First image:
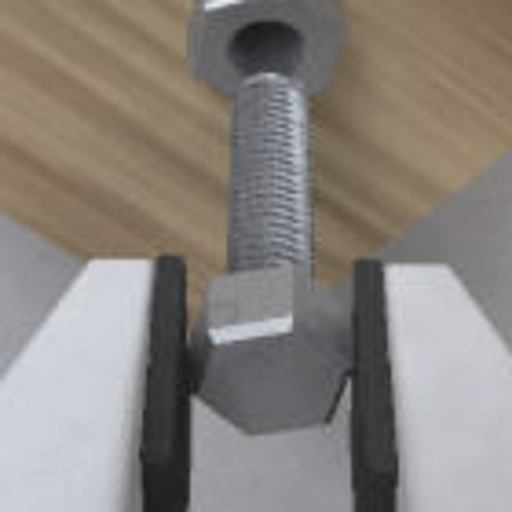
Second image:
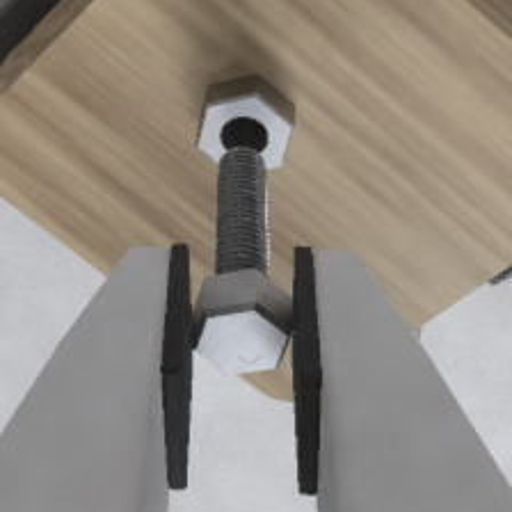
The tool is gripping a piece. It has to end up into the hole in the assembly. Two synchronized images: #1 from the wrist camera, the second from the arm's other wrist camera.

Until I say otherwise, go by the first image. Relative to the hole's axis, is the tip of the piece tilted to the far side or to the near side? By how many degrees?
Far side, 3 degrees
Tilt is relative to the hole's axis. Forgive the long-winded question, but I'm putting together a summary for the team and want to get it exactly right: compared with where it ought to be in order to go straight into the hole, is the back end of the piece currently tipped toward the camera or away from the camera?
Toward
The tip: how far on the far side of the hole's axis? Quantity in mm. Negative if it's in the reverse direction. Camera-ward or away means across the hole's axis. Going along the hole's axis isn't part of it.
0.1
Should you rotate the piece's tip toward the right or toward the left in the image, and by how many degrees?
Toward the left, 3°
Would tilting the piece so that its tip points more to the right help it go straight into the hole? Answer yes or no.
no
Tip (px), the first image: (270,102)
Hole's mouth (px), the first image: (267,51)
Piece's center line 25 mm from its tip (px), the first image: (270,348)
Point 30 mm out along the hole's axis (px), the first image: (291,346)
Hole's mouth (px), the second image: (244,137)
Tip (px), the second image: (241,165)
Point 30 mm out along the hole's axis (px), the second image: (228,304)
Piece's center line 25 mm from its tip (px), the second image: (241,320)
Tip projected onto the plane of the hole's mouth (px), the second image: (244,136)
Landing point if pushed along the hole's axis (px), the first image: (266,52)
